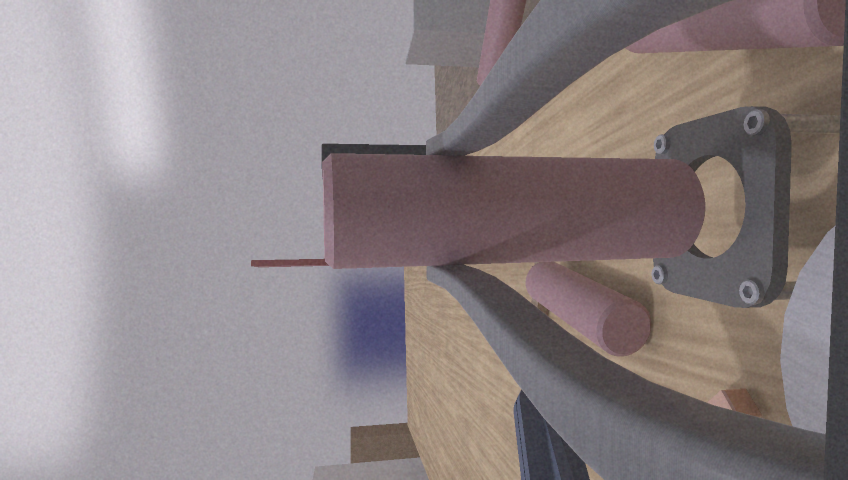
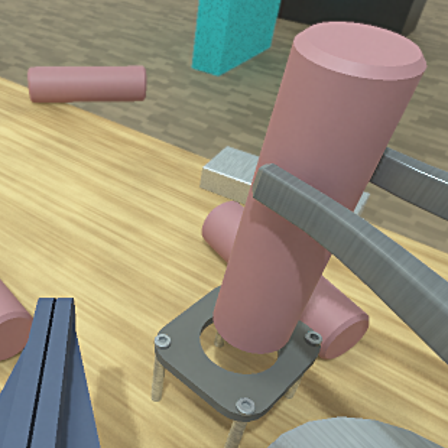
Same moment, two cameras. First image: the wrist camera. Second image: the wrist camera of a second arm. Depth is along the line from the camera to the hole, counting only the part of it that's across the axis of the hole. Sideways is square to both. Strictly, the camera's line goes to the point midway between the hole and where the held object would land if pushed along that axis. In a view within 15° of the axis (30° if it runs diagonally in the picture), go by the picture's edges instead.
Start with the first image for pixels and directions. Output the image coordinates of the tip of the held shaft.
x=673, y=208

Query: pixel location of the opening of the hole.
x=704, y=207

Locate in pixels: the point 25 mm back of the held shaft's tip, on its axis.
x=598, y=209

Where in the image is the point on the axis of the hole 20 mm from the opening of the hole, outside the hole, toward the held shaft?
x=645, y=207

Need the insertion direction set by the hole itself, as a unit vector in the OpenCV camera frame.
[0.99, -0.02, 0.16]

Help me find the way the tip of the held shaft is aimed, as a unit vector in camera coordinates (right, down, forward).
[0.98, -0.02, 0.22]

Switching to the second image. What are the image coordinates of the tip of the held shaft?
x=250, y=324

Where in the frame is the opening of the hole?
x=239, y=341

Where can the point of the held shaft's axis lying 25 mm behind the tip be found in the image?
x=268, y=279

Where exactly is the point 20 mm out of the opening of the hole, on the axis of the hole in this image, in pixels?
x=249, y=307

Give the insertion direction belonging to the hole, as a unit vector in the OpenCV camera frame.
[-0.01, 0.71, 0.70]

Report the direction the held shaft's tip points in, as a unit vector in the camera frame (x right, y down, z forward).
[-0.05, 0.68, 0.73]

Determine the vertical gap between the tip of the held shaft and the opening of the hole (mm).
12.6 mm

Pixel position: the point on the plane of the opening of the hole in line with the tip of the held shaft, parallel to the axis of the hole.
x=244, y=345

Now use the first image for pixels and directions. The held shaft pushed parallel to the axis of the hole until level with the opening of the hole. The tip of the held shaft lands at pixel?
x=710, y=208

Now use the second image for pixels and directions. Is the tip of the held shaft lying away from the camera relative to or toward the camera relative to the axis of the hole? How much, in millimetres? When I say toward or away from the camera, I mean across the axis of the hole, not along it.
toward, 1.5 mm

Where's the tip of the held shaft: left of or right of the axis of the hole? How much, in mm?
right, 2.2 mm

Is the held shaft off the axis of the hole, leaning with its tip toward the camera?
no

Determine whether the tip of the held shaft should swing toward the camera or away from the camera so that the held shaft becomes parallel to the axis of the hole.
toward

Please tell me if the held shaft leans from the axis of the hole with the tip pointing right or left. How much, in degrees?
left, 3°

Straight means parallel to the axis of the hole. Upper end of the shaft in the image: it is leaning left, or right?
right

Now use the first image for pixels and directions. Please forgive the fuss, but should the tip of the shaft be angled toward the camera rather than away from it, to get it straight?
Yes

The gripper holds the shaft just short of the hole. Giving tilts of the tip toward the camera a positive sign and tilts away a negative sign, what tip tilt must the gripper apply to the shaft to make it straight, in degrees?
+3°

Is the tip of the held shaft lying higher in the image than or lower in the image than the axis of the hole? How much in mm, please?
lower, 0.4 mm

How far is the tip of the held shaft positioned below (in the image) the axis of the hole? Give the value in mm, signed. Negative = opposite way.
0.4

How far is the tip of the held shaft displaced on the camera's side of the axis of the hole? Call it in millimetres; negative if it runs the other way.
2.6

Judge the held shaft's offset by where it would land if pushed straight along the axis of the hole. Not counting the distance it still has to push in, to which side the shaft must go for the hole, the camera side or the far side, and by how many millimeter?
To the far side, 2.6 mm.
